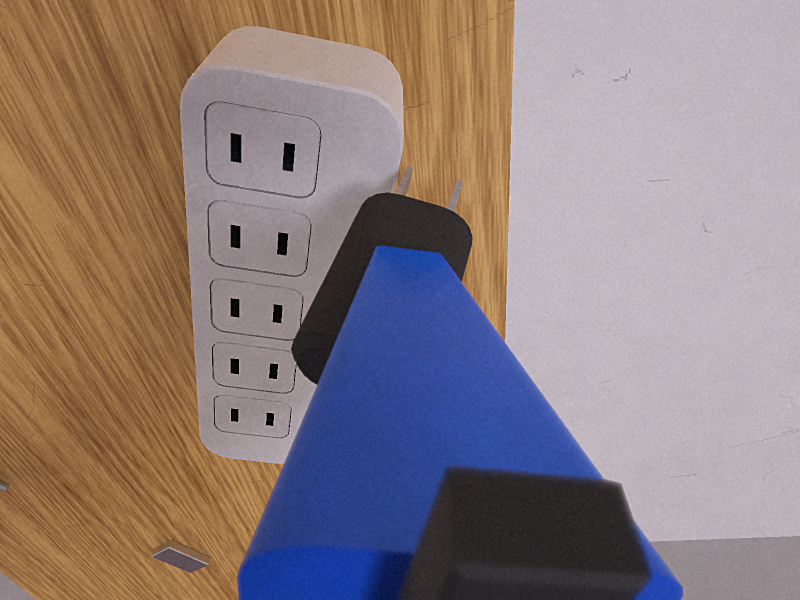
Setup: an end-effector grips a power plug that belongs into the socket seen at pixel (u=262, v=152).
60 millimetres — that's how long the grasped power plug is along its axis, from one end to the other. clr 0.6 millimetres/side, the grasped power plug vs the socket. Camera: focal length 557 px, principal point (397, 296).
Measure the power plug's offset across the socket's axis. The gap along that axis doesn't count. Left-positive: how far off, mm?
-42.3 mm

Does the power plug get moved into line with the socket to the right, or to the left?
left

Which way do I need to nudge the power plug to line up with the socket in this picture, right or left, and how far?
Left, 42.3 mm

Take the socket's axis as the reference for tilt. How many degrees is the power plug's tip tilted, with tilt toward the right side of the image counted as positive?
13.8°

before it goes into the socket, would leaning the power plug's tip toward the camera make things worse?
yes

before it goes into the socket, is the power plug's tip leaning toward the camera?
yes

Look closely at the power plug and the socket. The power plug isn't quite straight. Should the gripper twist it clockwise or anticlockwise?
clockwise
